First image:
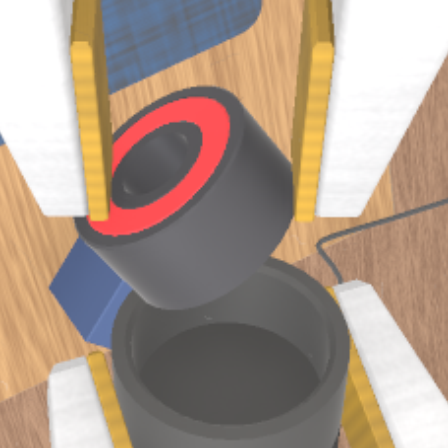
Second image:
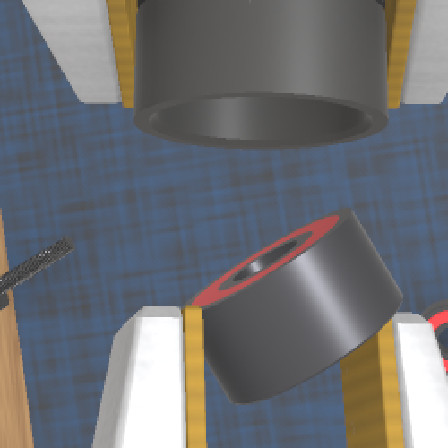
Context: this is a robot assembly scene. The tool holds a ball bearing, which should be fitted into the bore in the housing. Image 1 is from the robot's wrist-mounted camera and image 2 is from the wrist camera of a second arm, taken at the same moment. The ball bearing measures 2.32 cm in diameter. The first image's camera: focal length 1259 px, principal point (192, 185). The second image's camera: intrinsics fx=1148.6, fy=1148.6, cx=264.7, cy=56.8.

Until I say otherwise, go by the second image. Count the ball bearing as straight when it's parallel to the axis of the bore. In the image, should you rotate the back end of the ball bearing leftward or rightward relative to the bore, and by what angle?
Leftward, 31°
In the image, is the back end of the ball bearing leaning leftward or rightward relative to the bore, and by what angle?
Rightward, 31°
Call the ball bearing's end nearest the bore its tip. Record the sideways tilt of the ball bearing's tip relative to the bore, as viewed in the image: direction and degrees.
Left, 31°
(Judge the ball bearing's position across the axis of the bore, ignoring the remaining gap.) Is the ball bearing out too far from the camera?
Yes
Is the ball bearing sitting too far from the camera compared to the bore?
Yes
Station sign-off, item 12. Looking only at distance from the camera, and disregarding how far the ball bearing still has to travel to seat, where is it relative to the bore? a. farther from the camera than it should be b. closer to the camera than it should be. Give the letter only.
a
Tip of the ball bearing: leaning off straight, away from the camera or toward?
Toward
